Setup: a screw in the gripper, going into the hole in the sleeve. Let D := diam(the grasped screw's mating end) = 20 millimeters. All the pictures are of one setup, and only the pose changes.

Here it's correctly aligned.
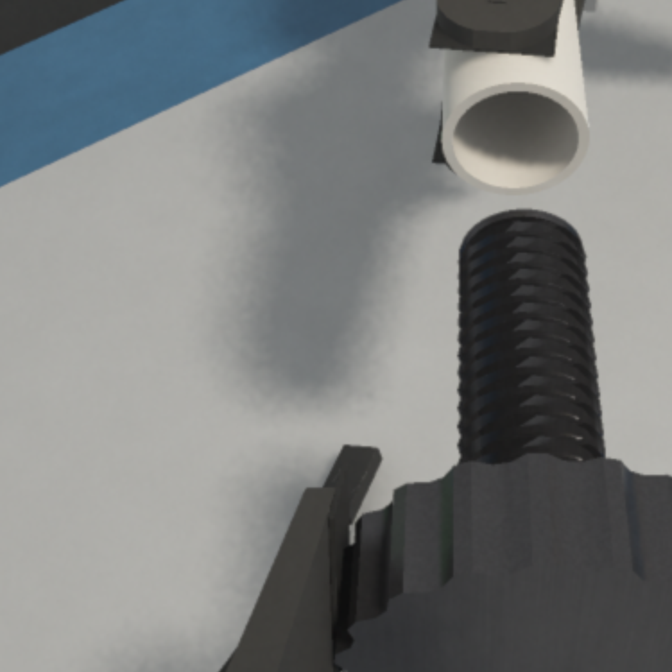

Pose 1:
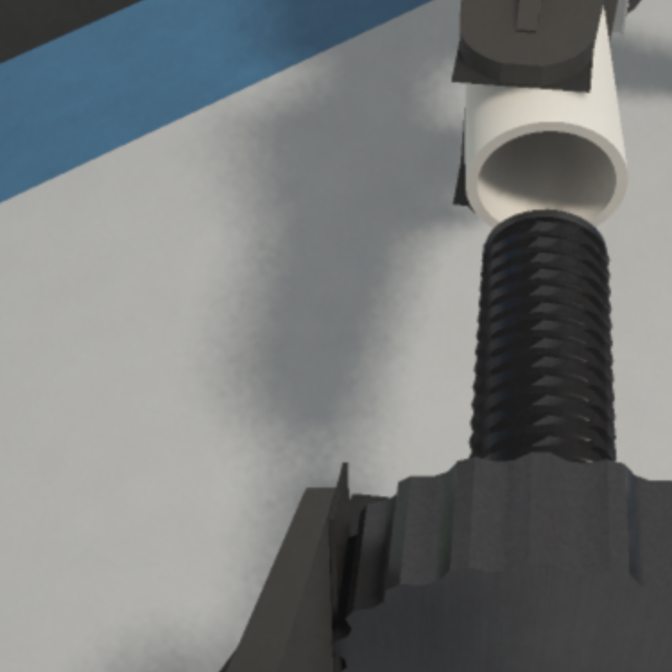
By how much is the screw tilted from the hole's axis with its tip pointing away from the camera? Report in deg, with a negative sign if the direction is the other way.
0

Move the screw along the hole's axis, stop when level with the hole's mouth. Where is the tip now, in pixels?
(543,220)

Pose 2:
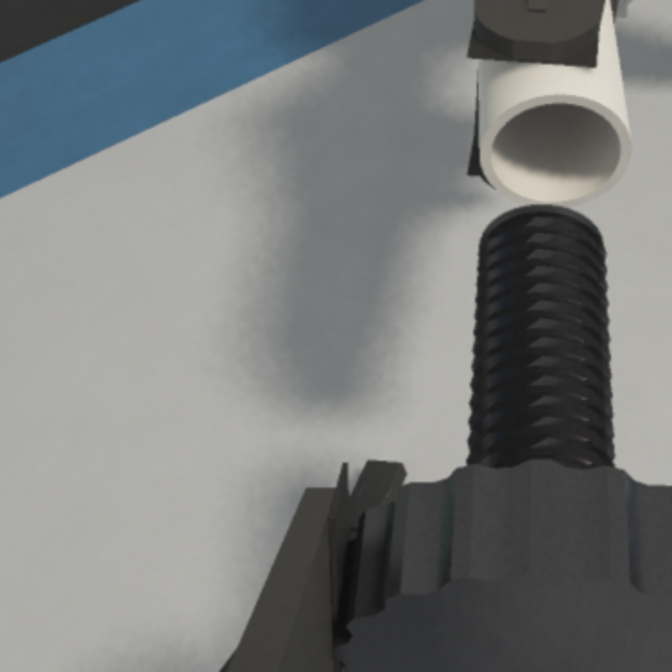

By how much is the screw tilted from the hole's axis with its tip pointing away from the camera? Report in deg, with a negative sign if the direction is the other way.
-1

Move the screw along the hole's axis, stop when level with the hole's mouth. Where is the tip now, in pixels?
(535,159)

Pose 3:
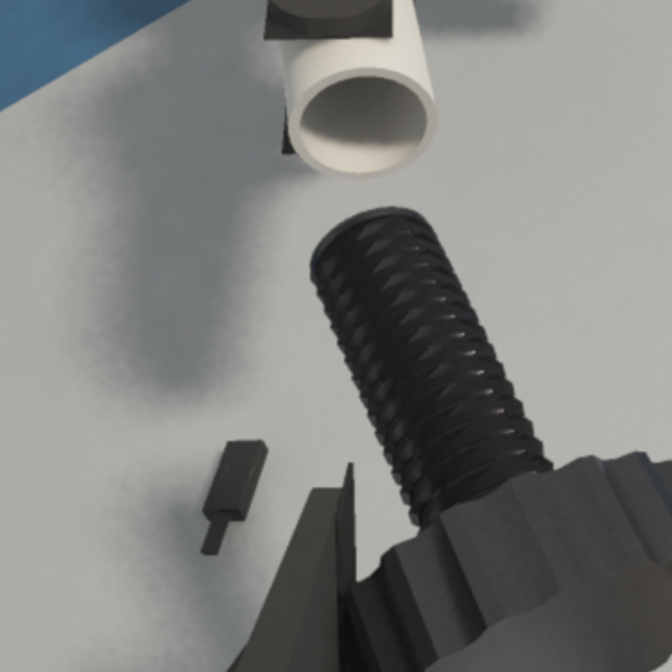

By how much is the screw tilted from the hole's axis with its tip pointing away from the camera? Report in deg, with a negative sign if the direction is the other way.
-4

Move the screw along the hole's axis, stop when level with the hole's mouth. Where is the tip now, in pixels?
(350,113)

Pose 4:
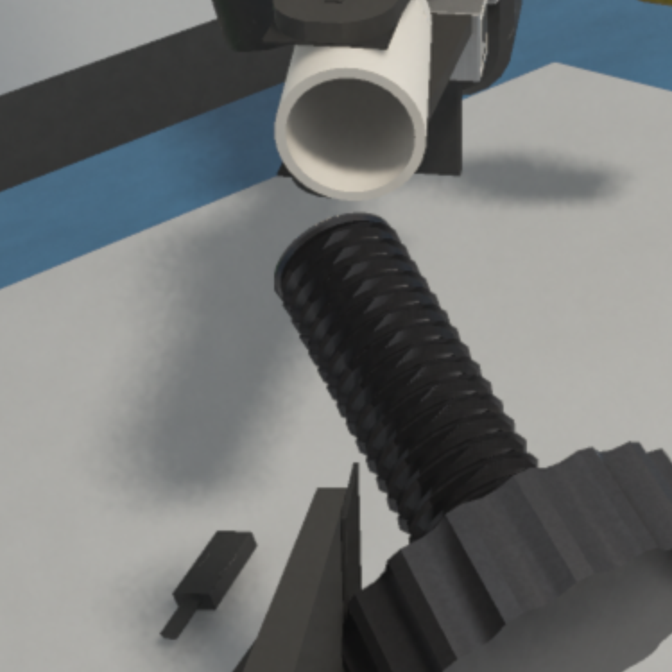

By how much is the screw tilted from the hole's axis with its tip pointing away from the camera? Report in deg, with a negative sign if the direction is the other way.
-12

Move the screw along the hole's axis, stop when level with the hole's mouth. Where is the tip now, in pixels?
(348,158)

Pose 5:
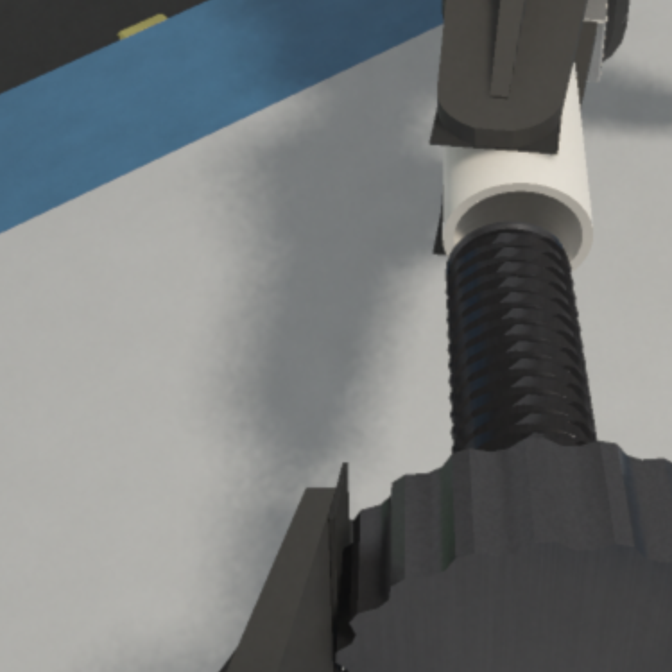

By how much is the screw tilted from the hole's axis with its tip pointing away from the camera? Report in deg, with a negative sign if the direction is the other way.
3

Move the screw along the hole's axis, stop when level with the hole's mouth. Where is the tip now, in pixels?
(505,217)
